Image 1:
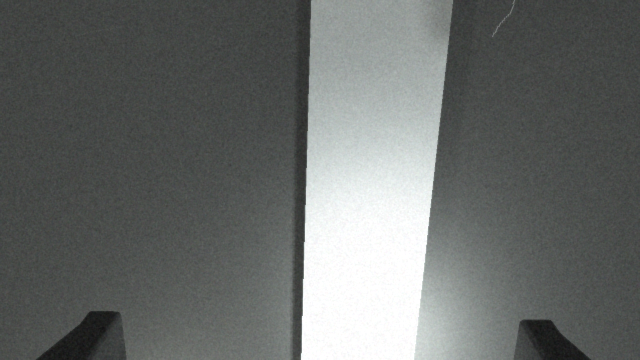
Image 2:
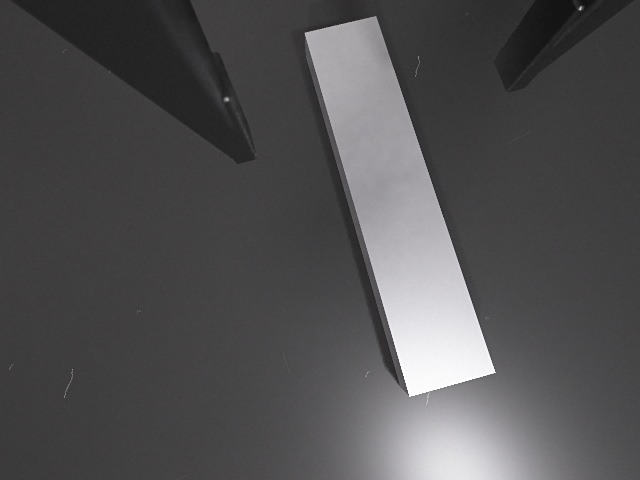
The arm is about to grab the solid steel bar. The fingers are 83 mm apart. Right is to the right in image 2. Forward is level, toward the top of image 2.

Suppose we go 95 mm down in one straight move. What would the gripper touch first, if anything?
The table
